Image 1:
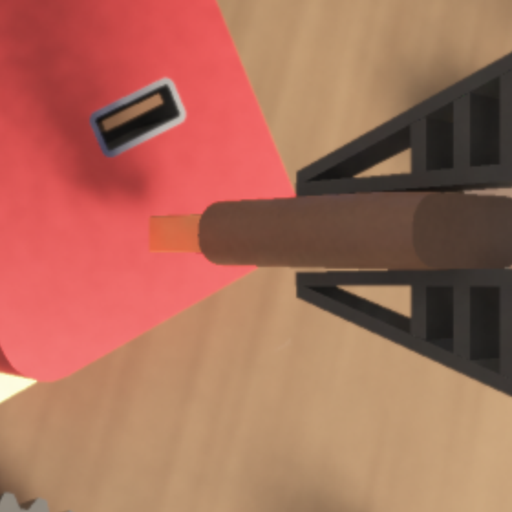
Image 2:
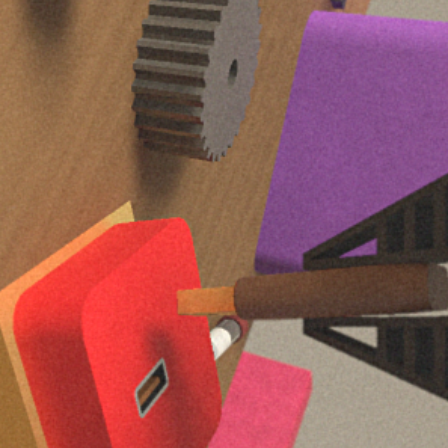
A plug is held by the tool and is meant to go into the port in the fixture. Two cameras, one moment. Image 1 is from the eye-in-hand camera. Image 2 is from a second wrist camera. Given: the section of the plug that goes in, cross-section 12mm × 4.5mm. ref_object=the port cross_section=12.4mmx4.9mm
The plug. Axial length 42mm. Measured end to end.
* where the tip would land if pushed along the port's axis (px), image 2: [148, 304]
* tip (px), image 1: [186, 234]
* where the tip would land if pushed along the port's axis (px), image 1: [149, 238]
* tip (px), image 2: [193, 303]
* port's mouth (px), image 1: [138, 117]
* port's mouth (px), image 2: [152, 387]
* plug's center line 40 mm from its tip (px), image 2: [424, 288]
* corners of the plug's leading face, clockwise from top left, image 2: [176, 290], [208, 293], [208, 316], [176, 315]
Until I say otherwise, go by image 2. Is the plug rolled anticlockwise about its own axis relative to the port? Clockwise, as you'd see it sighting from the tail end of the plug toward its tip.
no
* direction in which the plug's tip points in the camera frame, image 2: [-0.78, 0.04, 0.63]
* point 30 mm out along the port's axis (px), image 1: [274, 76]
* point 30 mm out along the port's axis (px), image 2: [306, 395]
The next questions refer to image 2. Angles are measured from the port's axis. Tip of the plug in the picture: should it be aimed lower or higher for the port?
higher
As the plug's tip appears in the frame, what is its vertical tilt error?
Tip tilted down
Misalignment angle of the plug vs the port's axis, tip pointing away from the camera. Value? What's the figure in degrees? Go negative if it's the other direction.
6
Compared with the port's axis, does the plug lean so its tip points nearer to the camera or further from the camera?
further
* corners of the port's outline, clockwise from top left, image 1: [93, 118], [167, 82], [181, 116], [108, 152]
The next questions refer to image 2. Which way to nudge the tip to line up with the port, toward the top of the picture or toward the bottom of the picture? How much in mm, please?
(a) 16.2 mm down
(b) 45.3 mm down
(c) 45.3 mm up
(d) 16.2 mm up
a
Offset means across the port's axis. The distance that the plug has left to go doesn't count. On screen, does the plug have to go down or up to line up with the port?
Down
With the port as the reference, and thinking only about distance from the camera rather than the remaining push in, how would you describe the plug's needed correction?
Further from the camera
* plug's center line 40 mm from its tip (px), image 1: [452, 231]
